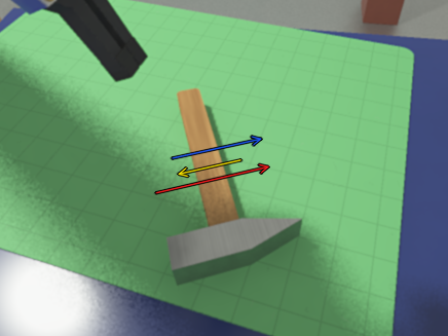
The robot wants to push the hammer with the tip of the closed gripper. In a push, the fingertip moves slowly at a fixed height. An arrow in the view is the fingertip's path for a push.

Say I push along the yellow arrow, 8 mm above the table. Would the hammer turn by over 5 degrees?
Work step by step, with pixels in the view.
The push goes from [240, 160] to [179, 174].
In the view, it goes mostly left.
The center of mass is at [223, 236].
The push's line passes above the center of mass.
Pushing left, above the center of mass, turns it counterclockwise.
Answer: Yes
